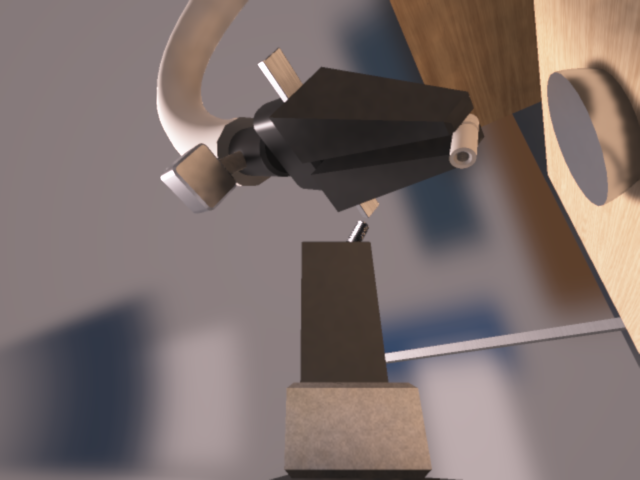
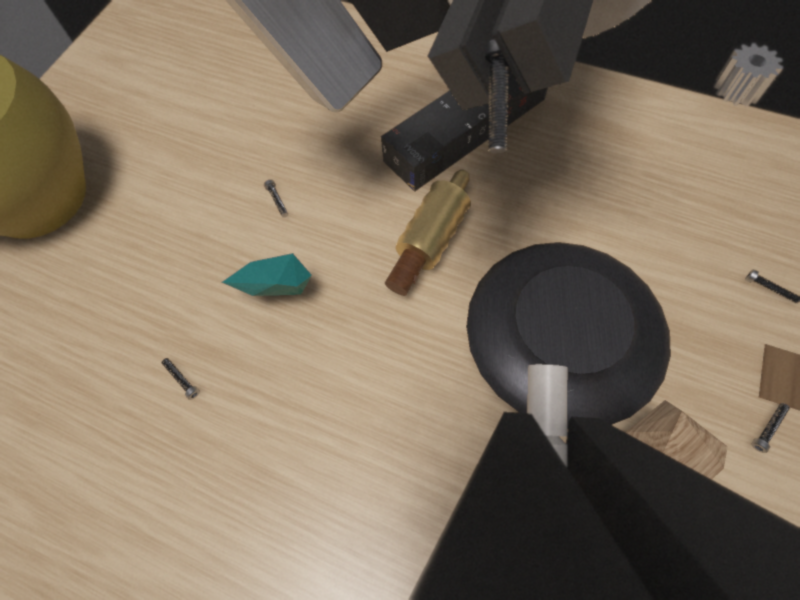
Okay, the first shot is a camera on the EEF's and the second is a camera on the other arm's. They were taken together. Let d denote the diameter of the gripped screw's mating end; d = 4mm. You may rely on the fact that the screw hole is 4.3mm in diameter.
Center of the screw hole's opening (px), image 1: (462,158)
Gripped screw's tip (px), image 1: (362,225)
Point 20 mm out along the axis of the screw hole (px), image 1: (458,195)
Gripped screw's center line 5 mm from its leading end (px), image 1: (355,237)
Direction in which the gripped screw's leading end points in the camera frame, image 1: [0.48, -0.73, 0.49]
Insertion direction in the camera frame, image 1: [0.34, -0.73, 0.59]
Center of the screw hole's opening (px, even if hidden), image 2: (547,366)
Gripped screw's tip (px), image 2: (497,150)
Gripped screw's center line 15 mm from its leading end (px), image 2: (498,81)
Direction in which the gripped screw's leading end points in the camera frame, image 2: [-0.03, 1.00, -0.04]
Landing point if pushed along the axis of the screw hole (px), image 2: (490,353)
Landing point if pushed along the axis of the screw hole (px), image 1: (390,141)
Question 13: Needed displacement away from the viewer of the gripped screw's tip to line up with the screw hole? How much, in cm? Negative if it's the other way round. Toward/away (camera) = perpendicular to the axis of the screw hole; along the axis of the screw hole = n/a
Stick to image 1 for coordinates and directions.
+0.29
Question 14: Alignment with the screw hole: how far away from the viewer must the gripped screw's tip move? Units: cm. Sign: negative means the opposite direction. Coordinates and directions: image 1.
+0.29
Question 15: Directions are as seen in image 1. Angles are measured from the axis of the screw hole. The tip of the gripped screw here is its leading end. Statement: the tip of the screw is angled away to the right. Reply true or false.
true
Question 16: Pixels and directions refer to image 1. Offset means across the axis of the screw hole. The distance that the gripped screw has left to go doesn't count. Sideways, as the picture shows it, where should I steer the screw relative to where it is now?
Further right
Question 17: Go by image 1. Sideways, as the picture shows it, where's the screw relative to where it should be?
Too far left
